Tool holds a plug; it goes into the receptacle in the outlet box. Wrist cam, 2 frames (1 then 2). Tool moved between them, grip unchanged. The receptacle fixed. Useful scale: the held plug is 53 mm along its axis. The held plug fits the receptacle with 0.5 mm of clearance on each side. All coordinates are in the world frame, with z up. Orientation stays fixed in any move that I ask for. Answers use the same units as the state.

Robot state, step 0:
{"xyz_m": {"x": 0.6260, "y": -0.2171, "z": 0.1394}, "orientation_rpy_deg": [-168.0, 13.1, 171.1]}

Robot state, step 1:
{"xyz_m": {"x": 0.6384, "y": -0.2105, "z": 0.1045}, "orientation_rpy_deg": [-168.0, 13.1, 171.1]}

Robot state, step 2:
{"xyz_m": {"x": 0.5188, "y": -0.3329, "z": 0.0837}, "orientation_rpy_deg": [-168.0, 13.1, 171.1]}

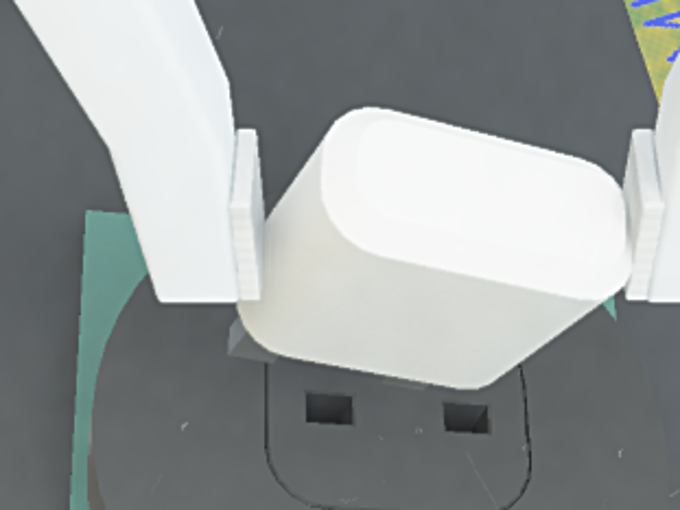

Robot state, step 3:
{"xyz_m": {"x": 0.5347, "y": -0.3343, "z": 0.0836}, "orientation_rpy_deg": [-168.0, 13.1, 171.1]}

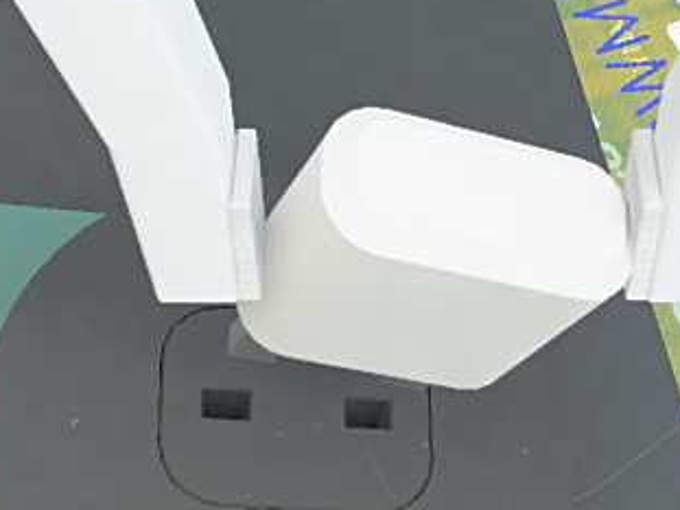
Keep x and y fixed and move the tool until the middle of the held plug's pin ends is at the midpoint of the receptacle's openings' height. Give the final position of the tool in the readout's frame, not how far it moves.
{"x": 0.5347, "y": -0.3343, "z": 0.0597}
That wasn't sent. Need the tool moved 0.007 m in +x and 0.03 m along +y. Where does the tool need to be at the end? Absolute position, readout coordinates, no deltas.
{"x": 0.5417, "y": -0.3043, "z": 0.0836}
